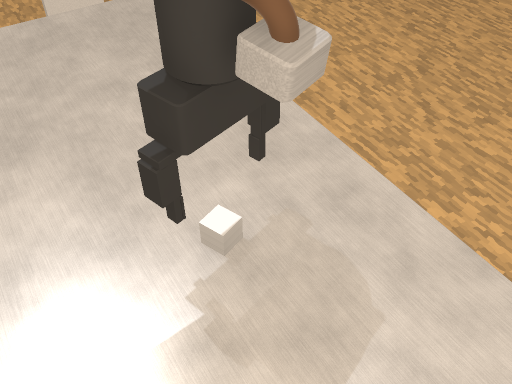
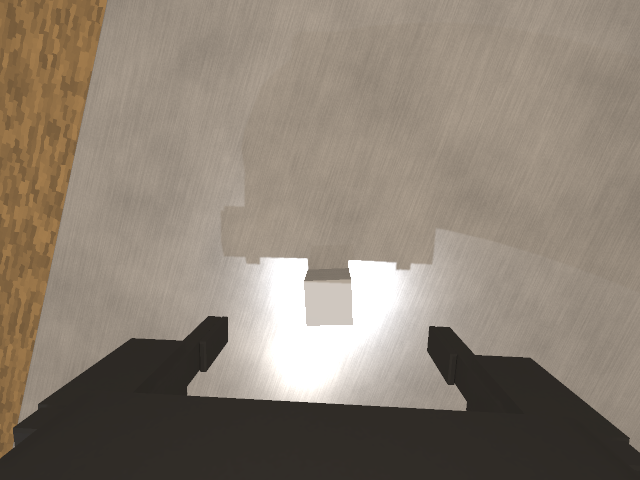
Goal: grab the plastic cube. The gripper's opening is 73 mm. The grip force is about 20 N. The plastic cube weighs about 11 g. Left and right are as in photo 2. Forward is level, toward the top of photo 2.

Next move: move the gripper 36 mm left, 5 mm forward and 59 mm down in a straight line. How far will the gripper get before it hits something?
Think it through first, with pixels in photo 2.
Path of the gripper's tip: (326, 333) to (265, 277)
Height above the table: 58 mm to -1 mm
After 48 mm, a finger hits the plastic cube at (351, 302).
Answer: About 48 mm
